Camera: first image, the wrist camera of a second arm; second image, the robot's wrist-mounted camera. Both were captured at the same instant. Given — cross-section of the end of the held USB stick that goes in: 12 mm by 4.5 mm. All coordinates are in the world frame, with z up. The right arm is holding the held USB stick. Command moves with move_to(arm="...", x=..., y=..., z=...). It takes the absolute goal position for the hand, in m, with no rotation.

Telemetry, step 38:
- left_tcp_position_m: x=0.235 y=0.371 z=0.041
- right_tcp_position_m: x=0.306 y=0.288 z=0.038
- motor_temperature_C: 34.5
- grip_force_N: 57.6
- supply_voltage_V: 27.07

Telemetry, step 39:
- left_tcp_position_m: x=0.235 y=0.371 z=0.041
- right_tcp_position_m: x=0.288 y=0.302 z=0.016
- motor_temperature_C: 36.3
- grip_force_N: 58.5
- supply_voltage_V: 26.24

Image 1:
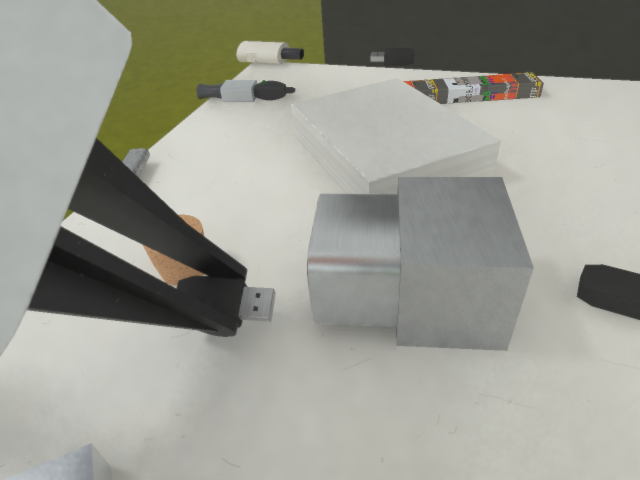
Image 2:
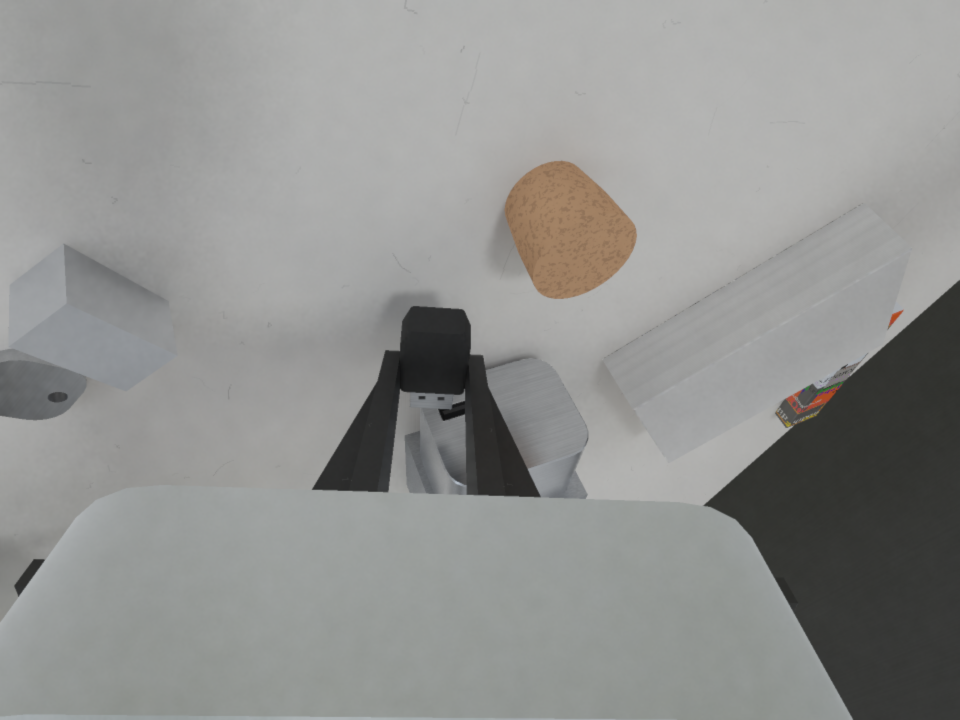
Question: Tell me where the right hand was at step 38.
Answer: x=0.306 y=0.288 z=0.038
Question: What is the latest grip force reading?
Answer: 58.5 N
